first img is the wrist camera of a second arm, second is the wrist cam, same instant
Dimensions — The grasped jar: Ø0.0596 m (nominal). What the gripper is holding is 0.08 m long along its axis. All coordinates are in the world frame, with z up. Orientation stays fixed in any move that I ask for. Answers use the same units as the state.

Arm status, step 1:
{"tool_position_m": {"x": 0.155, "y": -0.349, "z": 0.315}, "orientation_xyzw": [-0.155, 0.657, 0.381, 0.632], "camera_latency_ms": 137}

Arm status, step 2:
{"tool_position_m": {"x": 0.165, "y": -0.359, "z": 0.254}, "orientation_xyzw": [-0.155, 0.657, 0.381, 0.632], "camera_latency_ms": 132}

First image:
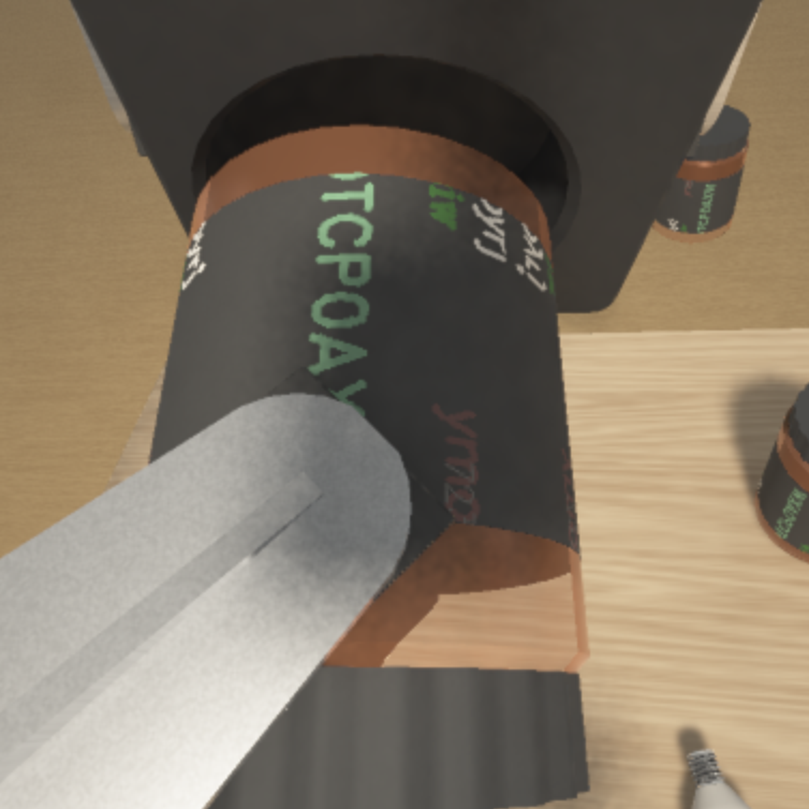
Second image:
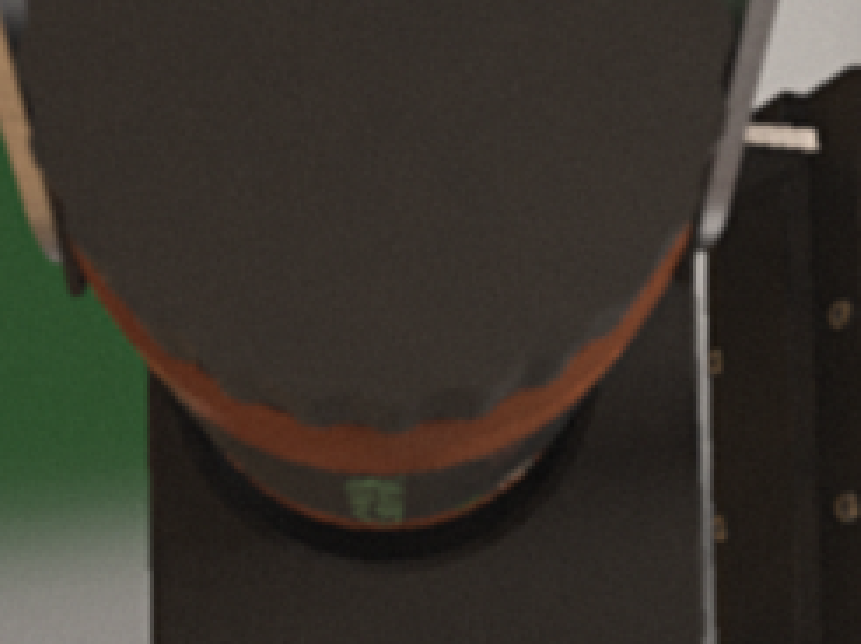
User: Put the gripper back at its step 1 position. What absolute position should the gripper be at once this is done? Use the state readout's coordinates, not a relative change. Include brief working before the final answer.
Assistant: Now at {"x": 0.165, "y": -0.359, "z": 0.254}
Move by {"x": -0.010, "y": 0.010, "z": 0.061}
x: 0.165 - 0.010 = 0.155
y: -0.359 + 0.010 = -0.349
z: 0.254 + 0.061 = 0.315
=> {"x": 0.155, "y": -0.349, "z": 0.315}
